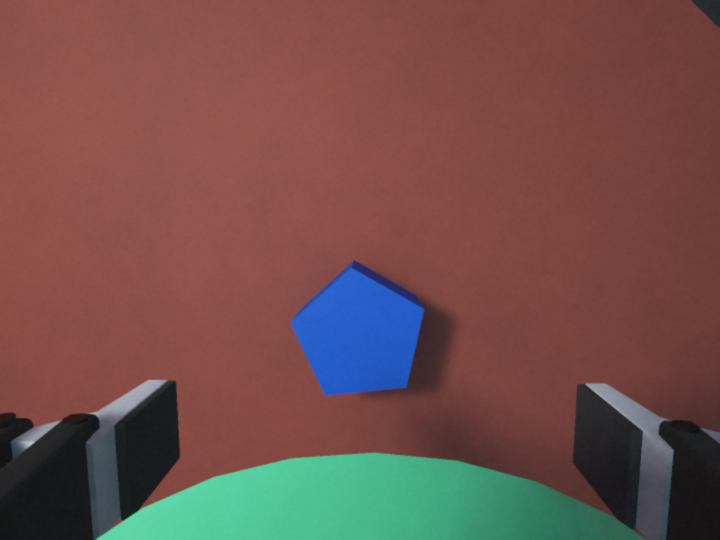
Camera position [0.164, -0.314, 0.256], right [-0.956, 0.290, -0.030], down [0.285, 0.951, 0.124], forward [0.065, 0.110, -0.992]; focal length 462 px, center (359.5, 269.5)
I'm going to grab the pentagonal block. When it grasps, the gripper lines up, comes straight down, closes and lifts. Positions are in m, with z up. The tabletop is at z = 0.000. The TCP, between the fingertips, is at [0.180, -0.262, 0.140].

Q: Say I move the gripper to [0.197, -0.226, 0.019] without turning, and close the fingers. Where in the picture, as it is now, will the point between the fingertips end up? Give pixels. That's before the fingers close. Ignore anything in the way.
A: [363, 389]

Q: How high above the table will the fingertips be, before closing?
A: 0.019 m

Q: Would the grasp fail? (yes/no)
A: no
